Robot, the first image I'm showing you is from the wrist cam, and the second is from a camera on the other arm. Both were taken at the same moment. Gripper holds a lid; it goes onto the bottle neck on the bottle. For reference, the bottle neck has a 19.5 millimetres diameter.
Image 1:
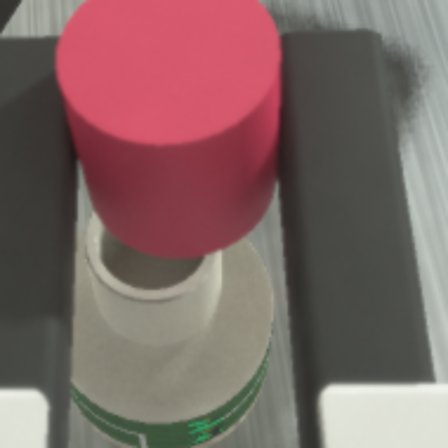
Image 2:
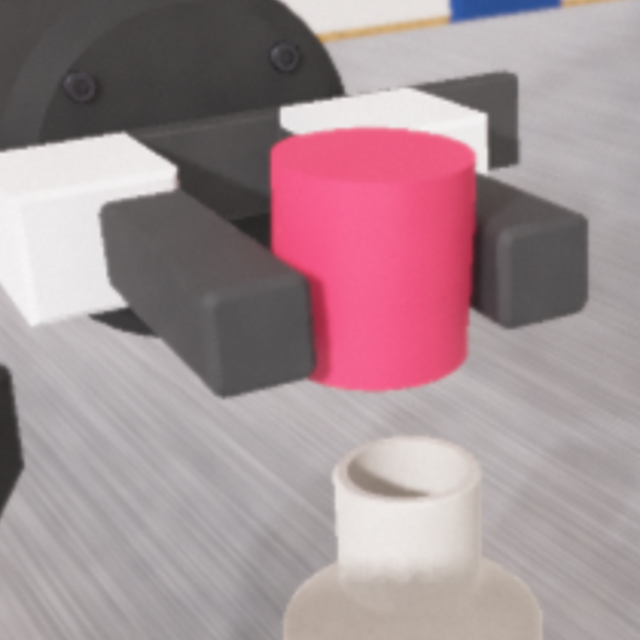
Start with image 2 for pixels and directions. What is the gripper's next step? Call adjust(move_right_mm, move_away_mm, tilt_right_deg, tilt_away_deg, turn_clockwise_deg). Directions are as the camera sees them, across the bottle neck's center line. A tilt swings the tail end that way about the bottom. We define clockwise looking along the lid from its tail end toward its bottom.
adjust(4.0, 1.9, -3, 1, 0)
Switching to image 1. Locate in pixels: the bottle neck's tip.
(152, 236)
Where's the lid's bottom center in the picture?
(181, 174)
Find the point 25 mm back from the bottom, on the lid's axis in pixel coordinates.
(167, 51)
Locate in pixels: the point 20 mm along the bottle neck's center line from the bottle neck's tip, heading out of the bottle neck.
(145, 166)
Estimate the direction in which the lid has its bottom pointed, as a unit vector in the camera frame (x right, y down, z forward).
[0.09, 0.59, 0.80]
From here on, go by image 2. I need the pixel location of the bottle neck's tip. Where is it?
(407, 468)
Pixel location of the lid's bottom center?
(371, 350)
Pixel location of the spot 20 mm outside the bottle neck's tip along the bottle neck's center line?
(402, 327)
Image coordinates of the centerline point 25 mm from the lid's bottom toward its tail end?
(374, 153)
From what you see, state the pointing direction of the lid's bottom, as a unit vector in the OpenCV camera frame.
[-0.01, 0.89, 0.45]
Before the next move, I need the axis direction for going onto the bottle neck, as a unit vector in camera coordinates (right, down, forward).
[0.04, 0.90, 0.43]
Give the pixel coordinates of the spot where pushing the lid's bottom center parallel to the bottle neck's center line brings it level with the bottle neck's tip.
(376, 476)
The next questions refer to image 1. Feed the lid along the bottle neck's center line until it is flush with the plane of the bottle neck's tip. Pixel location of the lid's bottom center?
(184, 236)
